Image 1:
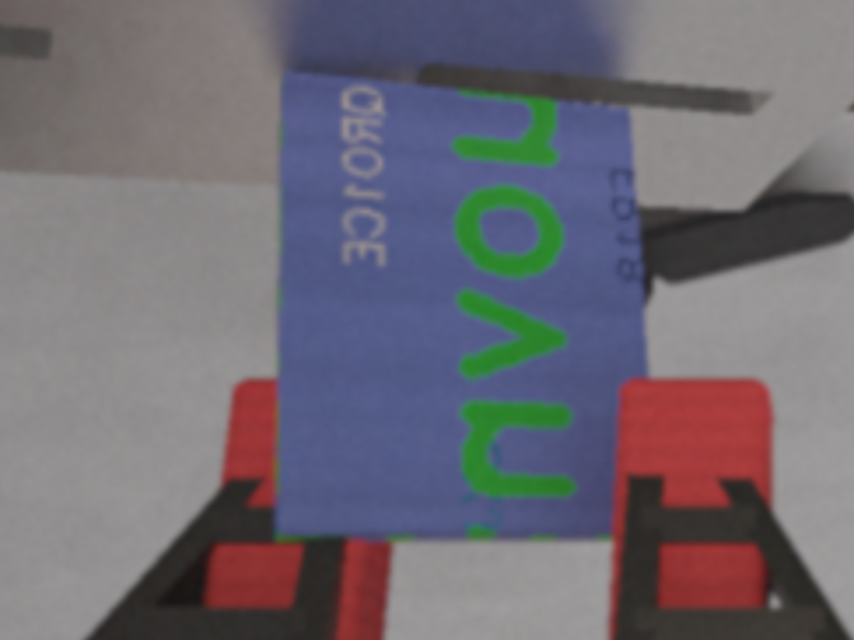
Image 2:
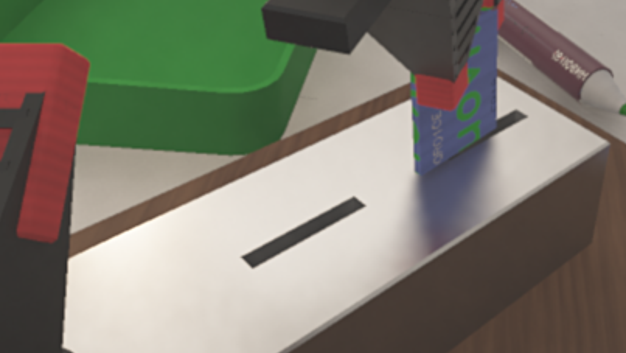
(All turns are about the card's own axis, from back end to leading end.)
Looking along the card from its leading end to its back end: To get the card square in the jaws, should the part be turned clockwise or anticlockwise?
Clockwise
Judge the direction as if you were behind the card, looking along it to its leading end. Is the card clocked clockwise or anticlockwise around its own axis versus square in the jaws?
Clockwise
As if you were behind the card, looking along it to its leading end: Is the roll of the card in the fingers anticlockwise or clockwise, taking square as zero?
Clockwise
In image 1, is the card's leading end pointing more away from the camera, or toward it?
Away
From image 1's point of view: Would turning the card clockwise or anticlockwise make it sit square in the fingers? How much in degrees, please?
Anticlockwise, 24.3°
